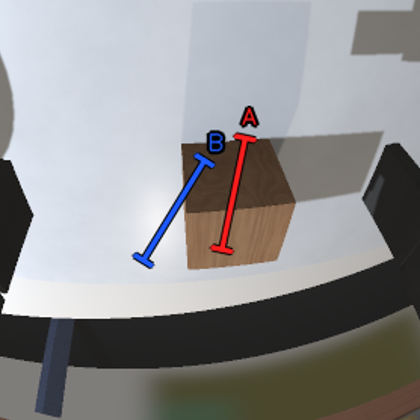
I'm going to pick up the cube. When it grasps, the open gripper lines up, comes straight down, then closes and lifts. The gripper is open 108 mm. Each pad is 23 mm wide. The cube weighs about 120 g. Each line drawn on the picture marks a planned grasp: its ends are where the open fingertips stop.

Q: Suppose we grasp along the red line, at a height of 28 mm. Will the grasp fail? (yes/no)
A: no
